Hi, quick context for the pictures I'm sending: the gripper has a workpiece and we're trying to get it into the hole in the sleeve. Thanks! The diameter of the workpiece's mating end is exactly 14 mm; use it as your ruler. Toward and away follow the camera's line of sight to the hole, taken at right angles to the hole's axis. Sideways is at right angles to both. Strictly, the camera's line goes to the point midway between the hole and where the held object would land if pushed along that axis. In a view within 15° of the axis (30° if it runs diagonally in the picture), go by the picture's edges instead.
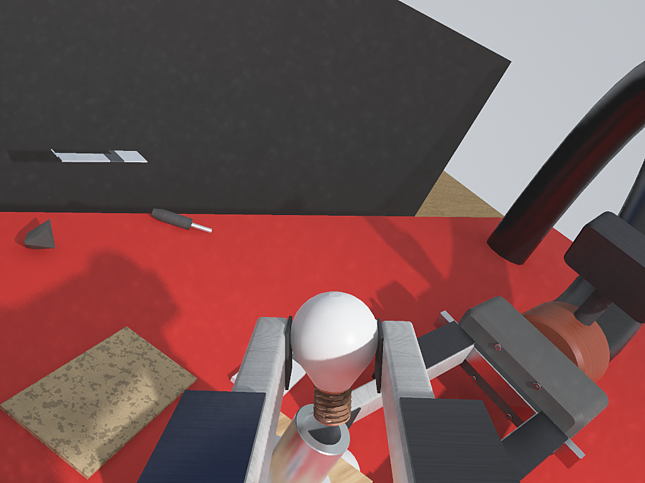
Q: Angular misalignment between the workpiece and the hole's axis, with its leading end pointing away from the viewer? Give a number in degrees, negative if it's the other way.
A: -1

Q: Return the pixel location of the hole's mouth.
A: (323, 427)

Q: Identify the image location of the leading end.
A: (332, 415)

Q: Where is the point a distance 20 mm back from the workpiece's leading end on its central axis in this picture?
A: (333, 366)

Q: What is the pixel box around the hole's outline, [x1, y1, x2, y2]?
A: [305, 411, 341, 444]

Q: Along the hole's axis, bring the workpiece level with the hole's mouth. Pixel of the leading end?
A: (323, 427)

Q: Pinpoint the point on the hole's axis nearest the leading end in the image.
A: (331, 415)
